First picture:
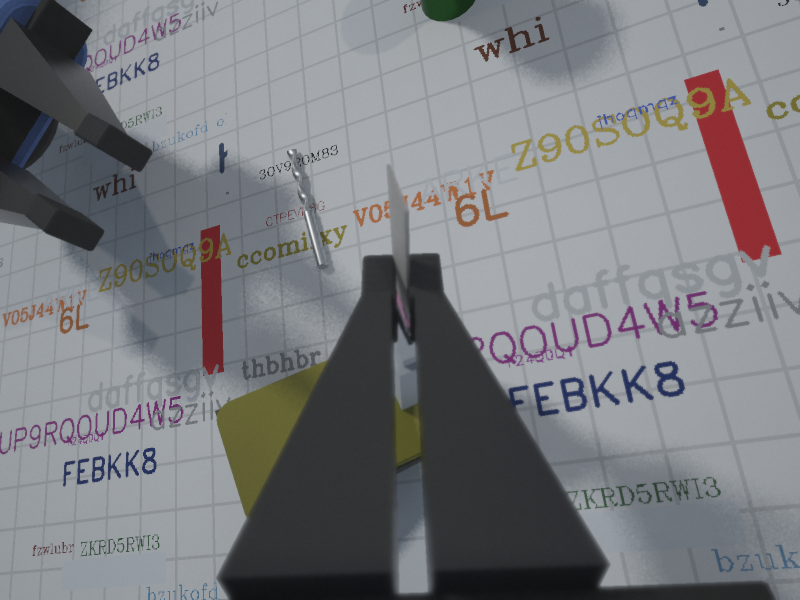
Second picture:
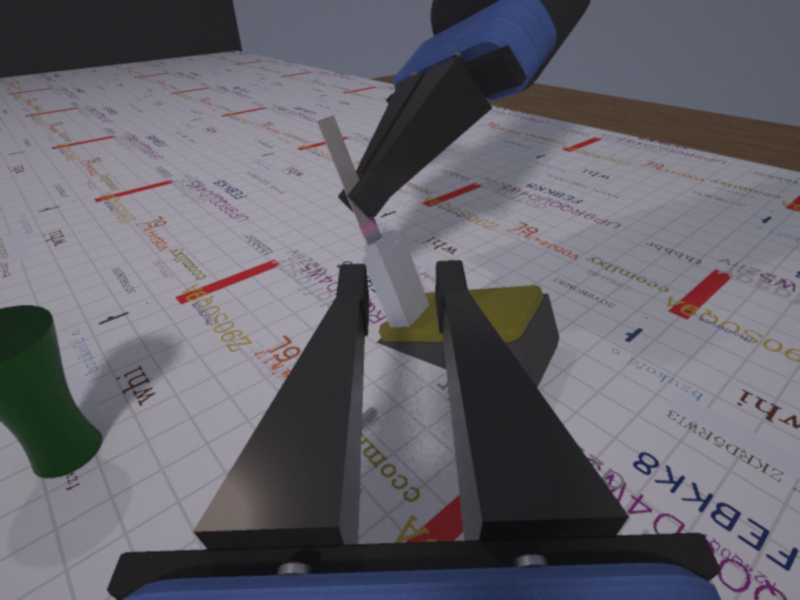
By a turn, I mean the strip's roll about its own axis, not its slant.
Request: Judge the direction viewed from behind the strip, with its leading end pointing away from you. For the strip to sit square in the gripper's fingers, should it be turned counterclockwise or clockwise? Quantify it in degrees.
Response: Clockwise, 16.9°
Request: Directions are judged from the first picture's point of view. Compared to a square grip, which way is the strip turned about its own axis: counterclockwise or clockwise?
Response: Counterclockwise
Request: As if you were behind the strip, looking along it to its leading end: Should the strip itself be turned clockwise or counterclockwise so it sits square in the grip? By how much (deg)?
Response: Clockwise, 16.9°
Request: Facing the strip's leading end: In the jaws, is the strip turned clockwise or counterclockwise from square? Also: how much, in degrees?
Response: Clockwise, 16.9°
